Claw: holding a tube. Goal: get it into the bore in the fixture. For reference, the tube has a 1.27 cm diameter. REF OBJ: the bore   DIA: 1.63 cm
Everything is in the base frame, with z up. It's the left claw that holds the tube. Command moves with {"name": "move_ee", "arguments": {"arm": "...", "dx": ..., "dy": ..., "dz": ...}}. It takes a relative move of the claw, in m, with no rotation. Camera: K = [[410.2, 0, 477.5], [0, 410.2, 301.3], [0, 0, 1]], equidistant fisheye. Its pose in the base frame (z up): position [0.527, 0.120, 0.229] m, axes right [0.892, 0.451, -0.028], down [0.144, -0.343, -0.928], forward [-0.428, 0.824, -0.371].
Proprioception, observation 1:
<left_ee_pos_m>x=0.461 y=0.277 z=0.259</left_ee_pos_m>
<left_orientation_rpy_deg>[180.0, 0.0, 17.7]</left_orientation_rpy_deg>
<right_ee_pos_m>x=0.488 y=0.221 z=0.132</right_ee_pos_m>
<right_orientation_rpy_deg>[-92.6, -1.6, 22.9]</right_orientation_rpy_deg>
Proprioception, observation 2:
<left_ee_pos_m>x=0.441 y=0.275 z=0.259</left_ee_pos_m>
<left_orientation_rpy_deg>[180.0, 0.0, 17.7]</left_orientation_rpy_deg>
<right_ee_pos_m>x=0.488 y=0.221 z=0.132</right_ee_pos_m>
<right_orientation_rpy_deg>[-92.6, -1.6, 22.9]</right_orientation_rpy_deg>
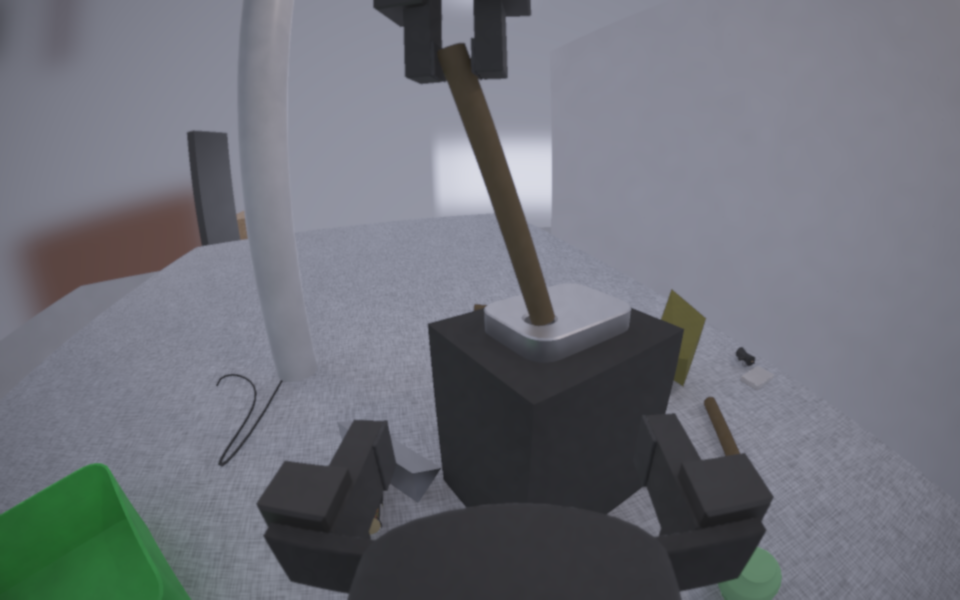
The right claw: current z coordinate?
0.132 m
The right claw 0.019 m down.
{"name": "move_ee", "arguments": {"arm": "right", "dx": 0.000, "dy": 0.000, "dz": -0.019}}
